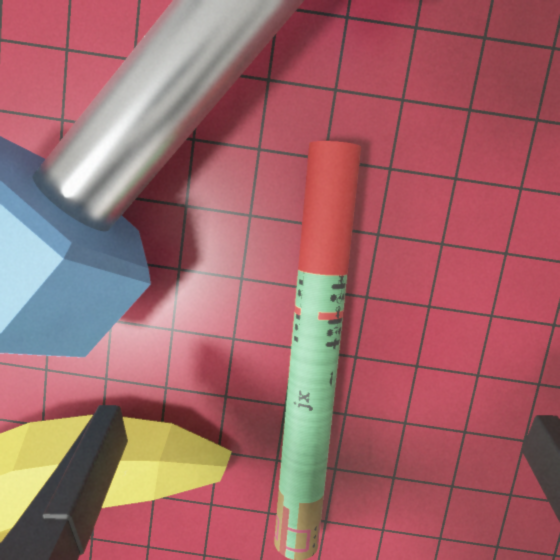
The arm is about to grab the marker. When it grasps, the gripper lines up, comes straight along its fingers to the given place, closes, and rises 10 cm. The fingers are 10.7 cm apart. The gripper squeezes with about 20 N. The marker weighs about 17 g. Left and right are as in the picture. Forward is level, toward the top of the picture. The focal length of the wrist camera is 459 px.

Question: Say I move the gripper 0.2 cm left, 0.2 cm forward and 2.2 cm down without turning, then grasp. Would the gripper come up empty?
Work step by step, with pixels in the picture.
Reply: Open fingertips: (142, 385) and (486, 392)
Their height above the table: 2.1 cm
Way in: clear.
Between the pads: nothing. They close 0.3 cm short of it.
Answer: Yes
